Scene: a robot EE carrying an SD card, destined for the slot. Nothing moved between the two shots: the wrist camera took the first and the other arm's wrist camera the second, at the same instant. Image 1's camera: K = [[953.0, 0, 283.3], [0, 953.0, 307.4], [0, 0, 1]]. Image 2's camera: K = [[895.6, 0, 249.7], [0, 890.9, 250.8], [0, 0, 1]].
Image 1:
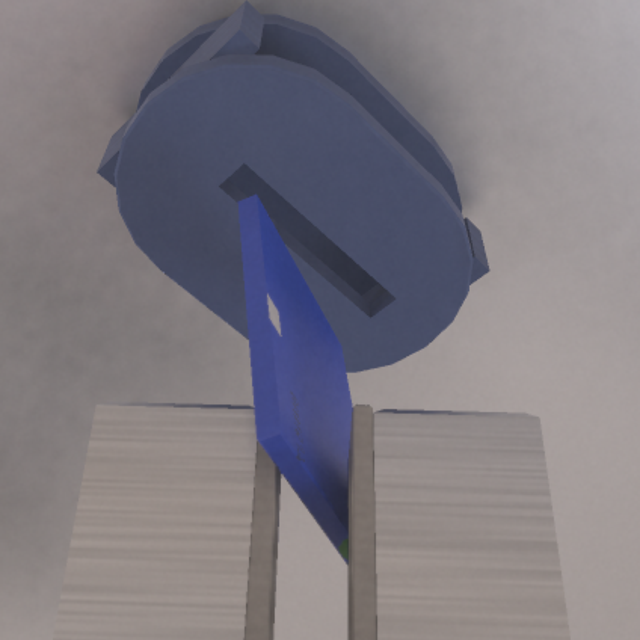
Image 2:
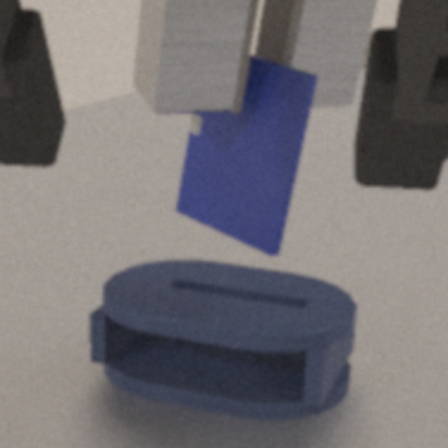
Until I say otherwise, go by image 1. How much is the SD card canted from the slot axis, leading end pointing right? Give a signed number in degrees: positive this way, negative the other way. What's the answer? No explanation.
-7.3

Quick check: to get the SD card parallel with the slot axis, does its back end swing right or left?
left

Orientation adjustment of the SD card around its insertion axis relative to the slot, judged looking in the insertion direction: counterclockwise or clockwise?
counterclockwise

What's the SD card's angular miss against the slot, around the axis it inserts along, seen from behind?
21.6 degrees clockwise

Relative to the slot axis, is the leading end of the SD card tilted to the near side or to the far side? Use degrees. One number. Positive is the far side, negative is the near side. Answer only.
-5.0

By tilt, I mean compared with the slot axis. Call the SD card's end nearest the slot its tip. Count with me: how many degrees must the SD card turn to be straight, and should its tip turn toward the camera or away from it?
5.0 degrees, away from the camera.

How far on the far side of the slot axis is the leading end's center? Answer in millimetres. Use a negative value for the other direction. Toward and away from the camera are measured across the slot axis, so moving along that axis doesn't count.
-3

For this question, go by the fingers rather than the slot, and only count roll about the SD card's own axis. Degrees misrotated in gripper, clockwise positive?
-23.1°

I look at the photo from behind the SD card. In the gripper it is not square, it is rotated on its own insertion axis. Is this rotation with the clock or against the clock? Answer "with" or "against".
against

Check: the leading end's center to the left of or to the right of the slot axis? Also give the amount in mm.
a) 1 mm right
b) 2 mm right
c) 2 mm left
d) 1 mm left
c

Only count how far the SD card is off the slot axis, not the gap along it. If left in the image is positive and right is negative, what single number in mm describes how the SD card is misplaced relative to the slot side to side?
+2 mm
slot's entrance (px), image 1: (310, 244)
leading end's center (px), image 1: (293, 277)
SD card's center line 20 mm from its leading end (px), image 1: (312, 413)
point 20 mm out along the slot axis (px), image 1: (306, 348)
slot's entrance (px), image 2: (238, 293)
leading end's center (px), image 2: (225, 233)
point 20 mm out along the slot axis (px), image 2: (242, 187)
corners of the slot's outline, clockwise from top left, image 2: (167, 286), (177, 279), (310, 300), (304, 308)
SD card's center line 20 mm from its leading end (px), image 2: (245, 126)
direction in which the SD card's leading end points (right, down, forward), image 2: [-0.19, 0.92, 0.33]
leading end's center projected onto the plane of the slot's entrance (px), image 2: (223, 289)
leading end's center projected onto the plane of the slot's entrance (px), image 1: (296, 225)

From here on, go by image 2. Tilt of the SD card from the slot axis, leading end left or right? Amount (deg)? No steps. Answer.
left, 8.7 degrees

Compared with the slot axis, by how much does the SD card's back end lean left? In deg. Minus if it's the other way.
-8.7
